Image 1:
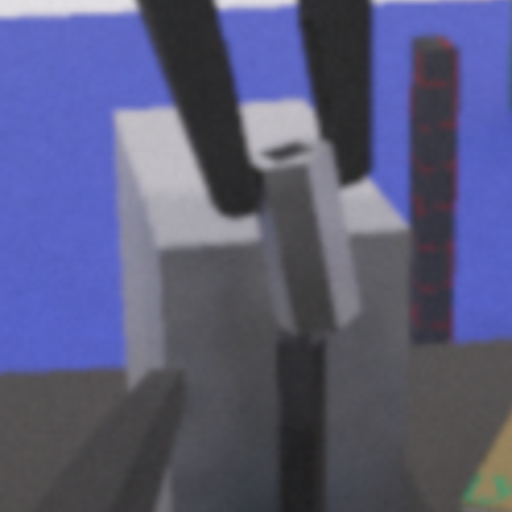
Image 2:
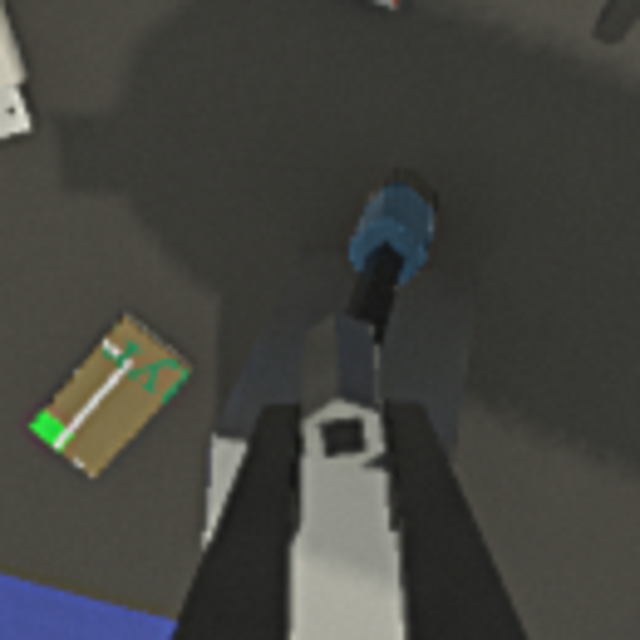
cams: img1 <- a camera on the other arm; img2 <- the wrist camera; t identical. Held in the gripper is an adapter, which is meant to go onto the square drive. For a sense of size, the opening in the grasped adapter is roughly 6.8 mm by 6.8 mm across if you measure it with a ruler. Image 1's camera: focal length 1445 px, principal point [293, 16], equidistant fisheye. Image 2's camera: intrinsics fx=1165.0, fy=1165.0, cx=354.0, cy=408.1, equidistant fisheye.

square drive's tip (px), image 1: [301, 328]
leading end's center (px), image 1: [319, 318]
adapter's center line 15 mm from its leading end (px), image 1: [303, 233]
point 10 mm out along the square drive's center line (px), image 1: [301, 272]
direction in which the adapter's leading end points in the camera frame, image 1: [0.17, 0.95, 0.24]
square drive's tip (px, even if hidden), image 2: [355, 353]
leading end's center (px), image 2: [341, 345]
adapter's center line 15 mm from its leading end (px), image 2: [342, 390]
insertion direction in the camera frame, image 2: [0.15, -0.51, 0.85]
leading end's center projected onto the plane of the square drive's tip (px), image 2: [343, 337]
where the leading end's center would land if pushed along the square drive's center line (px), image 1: [319, 333]
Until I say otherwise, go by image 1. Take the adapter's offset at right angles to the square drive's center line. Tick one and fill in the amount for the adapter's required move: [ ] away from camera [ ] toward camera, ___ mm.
Away from camera, 2.1 mm
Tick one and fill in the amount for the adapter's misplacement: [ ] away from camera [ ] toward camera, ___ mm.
Toward camera, 2.1 mm
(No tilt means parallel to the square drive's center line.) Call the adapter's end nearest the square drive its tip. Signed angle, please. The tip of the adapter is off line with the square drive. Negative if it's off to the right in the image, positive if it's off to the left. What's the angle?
-9°
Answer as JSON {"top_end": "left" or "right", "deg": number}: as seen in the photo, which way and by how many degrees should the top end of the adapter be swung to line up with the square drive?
{"top_end": "right", "deg": 9}
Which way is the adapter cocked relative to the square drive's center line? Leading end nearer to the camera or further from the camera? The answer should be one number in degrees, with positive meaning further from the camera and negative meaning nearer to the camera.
2
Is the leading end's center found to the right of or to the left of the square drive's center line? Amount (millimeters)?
right, 2.8 mm
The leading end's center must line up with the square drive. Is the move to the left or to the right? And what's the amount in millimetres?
left, 2.8 mm
